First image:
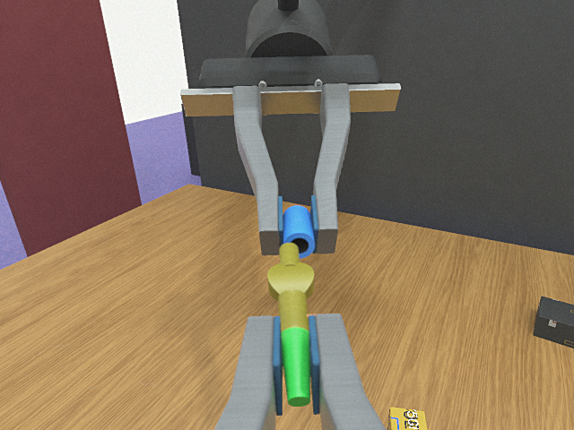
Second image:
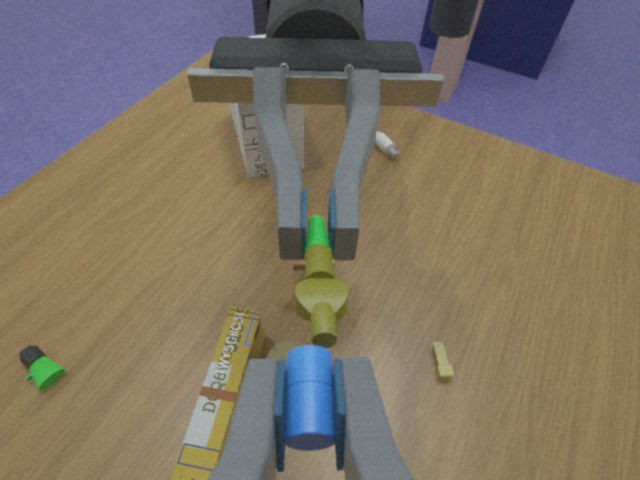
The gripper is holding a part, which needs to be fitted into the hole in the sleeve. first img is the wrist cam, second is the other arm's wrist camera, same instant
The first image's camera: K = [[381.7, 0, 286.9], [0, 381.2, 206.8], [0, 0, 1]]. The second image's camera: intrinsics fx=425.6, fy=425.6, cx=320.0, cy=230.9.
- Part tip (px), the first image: (288, 249)
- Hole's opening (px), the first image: (299, 245)
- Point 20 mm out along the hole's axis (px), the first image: (301, 275)
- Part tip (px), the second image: (324, 340)
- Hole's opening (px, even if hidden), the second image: (309, 357)
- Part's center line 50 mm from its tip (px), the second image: (317, 240)
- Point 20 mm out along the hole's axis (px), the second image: (309, 301)
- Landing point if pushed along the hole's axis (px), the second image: (324, 354)
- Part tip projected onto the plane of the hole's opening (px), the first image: (288, 243)
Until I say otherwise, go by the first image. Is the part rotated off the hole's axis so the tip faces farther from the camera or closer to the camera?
Closer
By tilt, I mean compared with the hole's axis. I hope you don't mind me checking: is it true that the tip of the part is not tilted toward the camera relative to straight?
No
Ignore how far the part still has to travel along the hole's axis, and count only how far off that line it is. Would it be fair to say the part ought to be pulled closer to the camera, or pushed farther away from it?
pushed
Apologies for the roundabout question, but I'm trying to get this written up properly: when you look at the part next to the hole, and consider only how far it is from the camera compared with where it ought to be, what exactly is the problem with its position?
It's too close to the camera
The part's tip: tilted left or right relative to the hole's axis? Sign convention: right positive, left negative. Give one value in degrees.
-1
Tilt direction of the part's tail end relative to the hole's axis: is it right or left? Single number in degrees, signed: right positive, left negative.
+1
